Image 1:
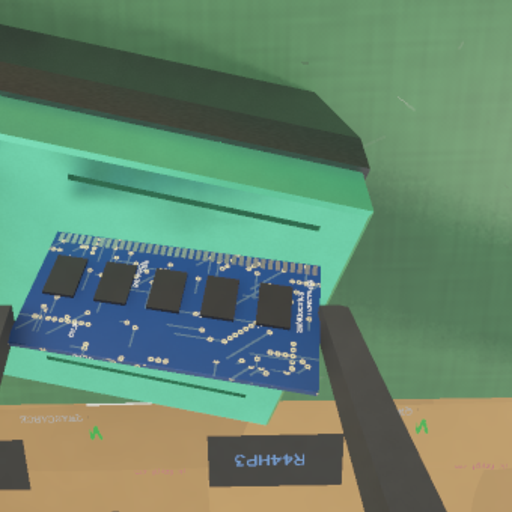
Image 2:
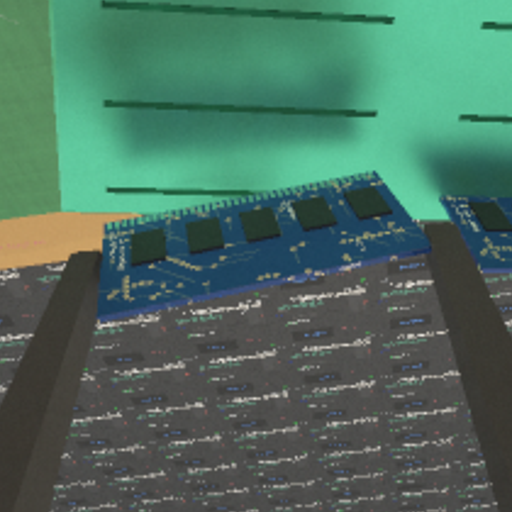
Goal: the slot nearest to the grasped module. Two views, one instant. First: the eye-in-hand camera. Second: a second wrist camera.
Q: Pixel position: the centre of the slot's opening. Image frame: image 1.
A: [194, 203]

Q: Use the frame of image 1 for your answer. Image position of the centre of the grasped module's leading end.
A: [184, 249]

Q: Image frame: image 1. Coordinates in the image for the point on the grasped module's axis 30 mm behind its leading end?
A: [164, 334]

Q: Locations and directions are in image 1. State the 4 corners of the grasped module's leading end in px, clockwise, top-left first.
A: [63, 231], [314, 264], [314, 268], [63, 235]

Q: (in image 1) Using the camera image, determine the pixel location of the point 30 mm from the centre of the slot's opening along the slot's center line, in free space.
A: [188, 272]

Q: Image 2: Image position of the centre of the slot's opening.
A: [237, 193]

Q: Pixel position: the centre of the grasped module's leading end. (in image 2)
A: [243, 198]

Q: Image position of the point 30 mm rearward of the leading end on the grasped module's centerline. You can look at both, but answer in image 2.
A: [263, 259]

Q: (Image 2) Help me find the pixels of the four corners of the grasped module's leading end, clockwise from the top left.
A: [110, 222], [369, 171], [369, 176], [111, 227]

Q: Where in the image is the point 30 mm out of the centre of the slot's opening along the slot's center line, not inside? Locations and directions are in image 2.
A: [242, 258]

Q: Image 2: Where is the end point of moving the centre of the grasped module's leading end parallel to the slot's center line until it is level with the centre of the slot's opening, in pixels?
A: [240, 173]

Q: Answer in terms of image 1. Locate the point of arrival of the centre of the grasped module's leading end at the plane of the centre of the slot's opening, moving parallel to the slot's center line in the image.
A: [187, 220]

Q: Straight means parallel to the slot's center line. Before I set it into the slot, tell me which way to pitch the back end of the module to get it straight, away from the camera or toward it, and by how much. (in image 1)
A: Toward the camera by 5.3°

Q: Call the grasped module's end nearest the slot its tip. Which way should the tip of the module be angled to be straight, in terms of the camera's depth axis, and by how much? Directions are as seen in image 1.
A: Away from the camera, 5.3°

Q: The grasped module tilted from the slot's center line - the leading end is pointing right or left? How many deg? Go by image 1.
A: right, 5.9°

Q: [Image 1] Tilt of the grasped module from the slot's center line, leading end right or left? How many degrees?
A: right, 5.9°

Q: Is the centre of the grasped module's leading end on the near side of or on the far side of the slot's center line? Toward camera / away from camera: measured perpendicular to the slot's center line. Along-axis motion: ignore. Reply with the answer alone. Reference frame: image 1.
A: far side

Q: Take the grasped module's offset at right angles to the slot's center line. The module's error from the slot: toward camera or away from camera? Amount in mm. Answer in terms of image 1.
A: Away from camera, 6.8 mm.

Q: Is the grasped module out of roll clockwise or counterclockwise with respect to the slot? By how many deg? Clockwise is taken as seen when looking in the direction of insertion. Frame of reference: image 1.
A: counterclockwise, 11.0°

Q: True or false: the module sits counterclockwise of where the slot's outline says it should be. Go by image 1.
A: True.

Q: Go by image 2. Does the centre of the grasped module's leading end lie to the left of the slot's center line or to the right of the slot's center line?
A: right

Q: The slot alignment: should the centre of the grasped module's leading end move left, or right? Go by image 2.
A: left
